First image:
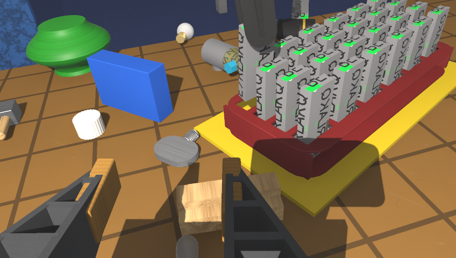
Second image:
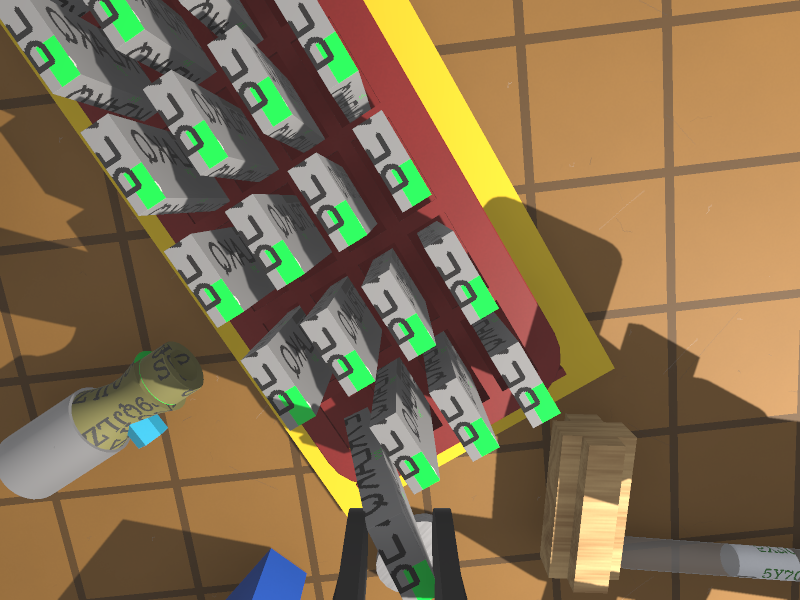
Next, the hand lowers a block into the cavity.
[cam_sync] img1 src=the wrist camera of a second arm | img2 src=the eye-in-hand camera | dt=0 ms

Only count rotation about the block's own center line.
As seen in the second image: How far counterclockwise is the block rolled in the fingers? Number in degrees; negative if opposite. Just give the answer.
+23

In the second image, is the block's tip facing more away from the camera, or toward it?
Away

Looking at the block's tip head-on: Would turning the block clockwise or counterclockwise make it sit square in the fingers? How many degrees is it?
23° counterclockwise
